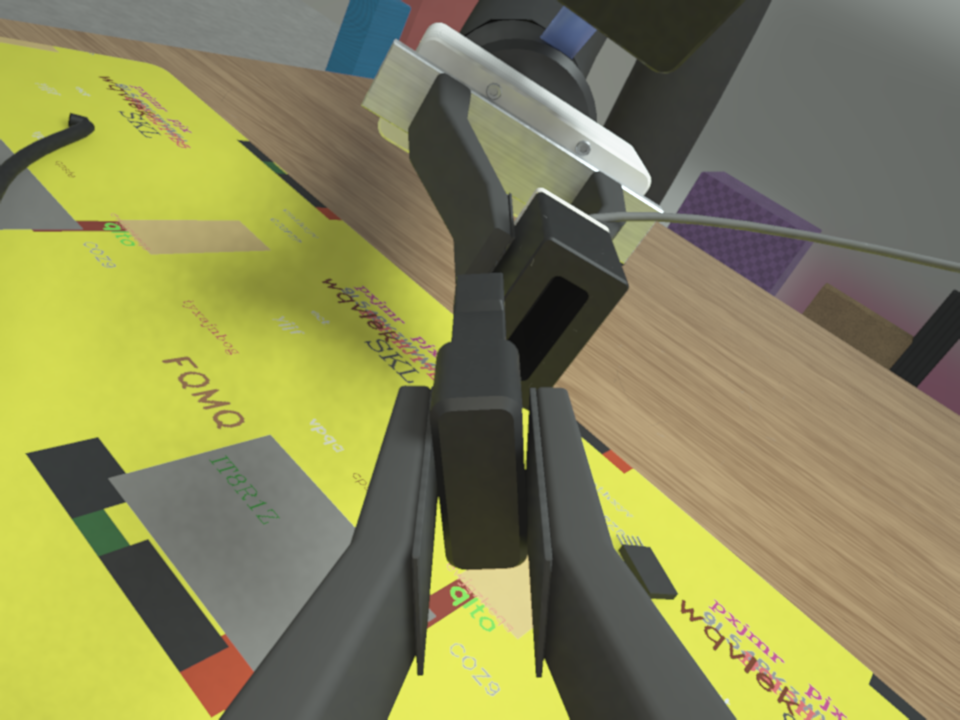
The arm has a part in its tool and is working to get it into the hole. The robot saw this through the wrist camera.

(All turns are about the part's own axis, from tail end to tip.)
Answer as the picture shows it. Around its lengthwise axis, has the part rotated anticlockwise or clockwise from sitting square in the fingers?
Anticlockwise
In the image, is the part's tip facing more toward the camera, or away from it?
Away
